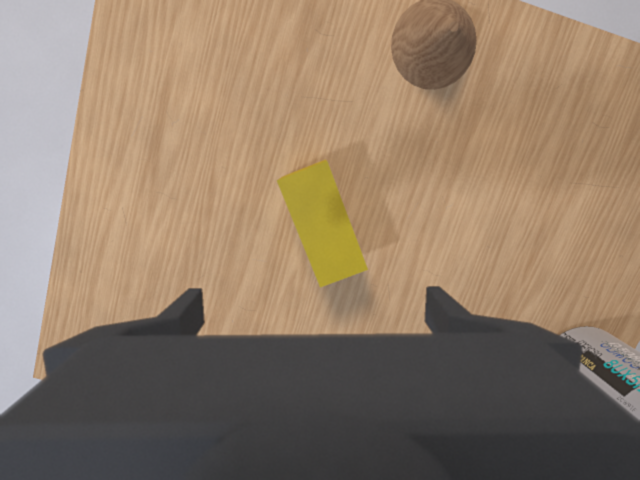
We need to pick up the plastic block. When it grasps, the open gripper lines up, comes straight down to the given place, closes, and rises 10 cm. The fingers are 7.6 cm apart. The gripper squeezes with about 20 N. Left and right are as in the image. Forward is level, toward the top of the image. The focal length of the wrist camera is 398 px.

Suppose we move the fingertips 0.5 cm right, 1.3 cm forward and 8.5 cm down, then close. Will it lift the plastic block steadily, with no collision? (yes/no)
yes

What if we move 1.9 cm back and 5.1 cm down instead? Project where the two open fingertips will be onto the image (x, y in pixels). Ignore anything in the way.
(235, 303) and (393, 302)

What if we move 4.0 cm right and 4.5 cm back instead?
(321, 419) and (526, 417)

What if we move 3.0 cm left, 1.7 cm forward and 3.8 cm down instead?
(155, 235) and (333, 234)
